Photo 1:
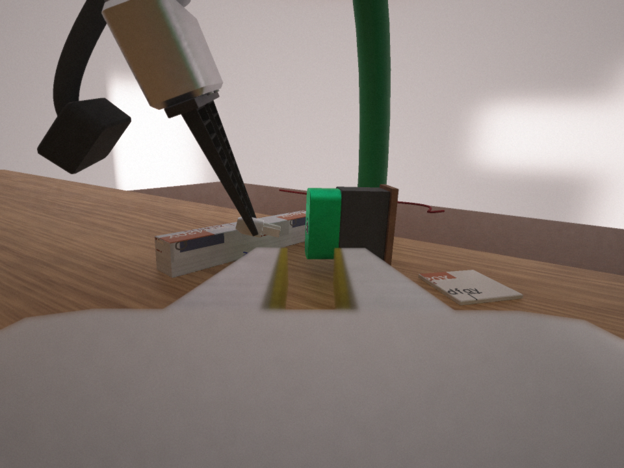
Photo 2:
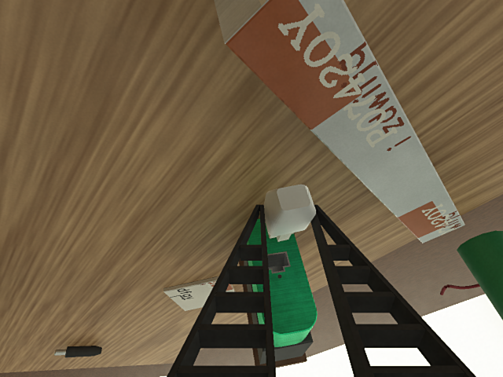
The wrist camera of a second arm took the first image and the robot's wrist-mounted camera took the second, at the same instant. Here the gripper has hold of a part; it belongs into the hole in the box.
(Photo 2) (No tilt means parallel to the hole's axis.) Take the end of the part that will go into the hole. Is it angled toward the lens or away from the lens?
Away from the lens
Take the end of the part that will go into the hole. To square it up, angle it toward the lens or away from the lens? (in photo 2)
Toward the lens
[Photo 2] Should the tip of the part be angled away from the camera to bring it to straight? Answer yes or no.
no
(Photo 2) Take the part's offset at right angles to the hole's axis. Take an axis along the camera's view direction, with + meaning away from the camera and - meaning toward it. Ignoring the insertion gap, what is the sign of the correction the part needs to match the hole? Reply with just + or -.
-
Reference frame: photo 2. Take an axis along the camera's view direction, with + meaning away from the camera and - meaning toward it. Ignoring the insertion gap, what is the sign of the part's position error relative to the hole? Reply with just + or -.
+
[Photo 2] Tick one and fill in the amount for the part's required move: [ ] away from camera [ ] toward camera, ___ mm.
Toward camera, 4 mm
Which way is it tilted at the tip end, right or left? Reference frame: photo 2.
left
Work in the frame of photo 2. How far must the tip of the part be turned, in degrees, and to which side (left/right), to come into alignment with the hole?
4 degrees, right
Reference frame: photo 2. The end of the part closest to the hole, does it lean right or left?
It leans left.
